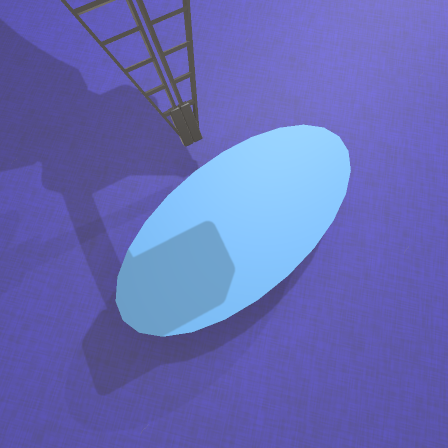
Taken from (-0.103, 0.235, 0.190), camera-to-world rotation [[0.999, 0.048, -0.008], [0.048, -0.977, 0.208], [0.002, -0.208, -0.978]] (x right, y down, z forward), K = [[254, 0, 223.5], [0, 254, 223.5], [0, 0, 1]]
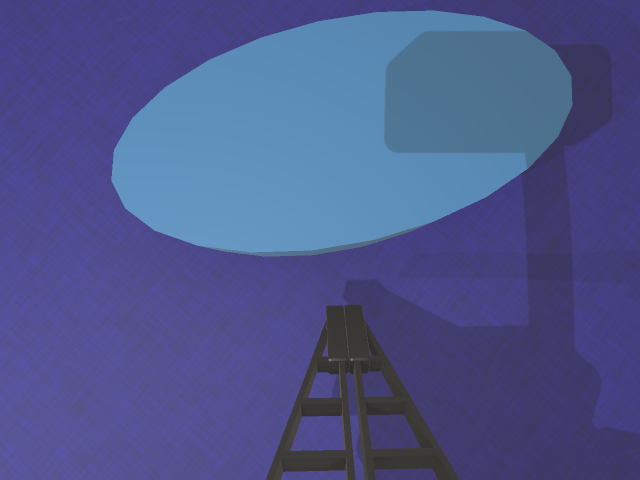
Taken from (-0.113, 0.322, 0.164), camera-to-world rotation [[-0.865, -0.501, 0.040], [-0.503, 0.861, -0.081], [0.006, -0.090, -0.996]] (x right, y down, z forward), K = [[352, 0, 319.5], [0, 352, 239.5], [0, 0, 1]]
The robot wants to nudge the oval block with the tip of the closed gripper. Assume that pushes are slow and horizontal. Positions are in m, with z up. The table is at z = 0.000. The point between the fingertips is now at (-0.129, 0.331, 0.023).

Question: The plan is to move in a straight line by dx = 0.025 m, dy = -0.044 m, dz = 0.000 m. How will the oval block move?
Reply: It slides along with almost no turn.

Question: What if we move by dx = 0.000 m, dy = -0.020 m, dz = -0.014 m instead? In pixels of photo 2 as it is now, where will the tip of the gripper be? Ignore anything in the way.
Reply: (364, 267)

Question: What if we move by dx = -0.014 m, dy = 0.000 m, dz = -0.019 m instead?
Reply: (367, 322)
